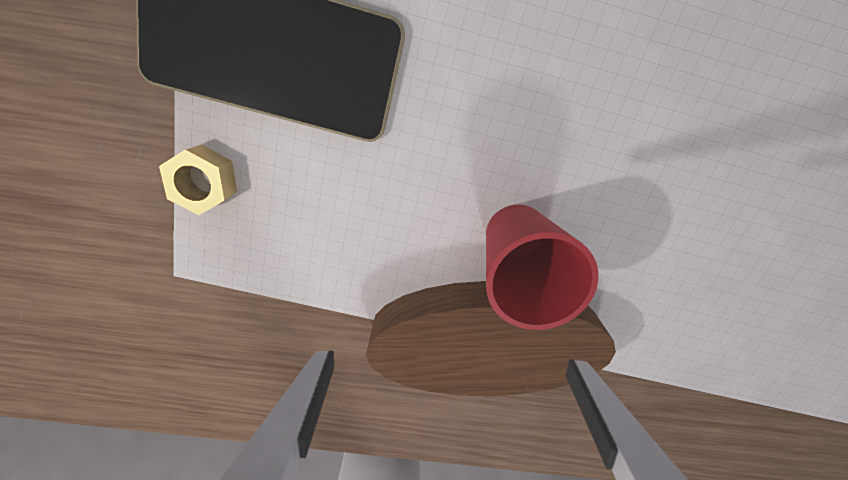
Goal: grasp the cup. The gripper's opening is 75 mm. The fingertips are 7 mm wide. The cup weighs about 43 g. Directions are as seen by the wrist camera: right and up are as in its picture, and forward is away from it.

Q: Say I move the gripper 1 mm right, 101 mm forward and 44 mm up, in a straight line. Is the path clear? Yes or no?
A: No

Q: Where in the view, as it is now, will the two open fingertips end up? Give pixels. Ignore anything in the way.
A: (376, 230) and (506, 235)

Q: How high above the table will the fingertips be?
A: 64 mm

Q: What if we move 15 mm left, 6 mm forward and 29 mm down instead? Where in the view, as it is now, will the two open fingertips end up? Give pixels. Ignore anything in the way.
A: (294, 437) and (516, 446)

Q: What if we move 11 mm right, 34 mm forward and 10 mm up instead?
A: (379, 309) and (563, 316)

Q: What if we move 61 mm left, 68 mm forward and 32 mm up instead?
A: (242, 252) and (394, 258)

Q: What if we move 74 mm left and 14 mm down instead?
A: (106, 403) and (338, 412)

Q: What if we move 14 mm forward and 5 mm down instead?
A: (343, 361) and (552, 369)

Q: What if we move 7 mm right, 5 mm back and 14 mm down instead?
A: (353, 408) and (595, 417)

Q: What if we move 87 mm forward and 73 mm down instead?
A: (370, 446) and (509, 451)

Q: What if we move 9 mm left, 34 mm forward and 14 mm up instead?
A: (330, 300) and (514, 307)
